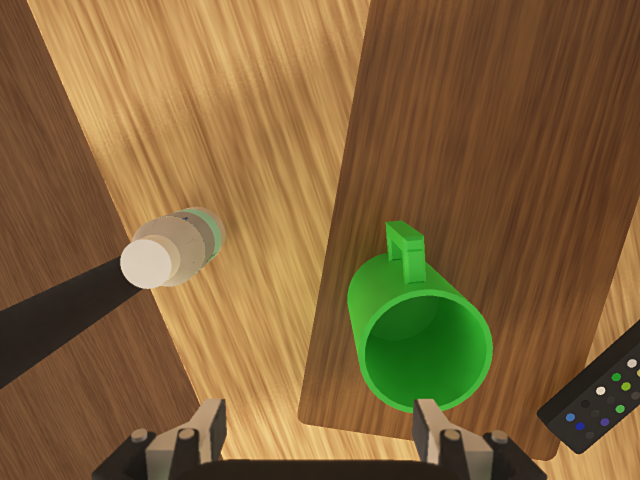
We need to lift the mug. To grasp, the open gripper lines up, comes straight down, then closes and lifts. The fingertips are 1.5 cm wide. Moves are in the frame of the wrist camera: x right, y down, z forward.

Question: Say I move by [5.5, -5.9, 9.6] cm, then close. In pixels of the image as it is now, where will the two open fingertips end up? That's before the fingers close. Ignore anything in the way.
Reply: [350, 253] and [464, 254]

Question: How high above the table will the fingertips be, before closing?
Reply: 6.4 cm

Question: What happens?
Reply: It's held firmly, and lifts cleanly.

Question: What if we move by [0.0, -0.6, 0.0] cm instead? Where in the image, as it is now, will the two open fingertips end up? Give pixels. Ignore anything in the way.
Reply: [226, 400] and [412, 400]

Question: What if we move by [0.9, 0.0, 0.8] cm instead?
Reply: [254, 407] and [430, 408]
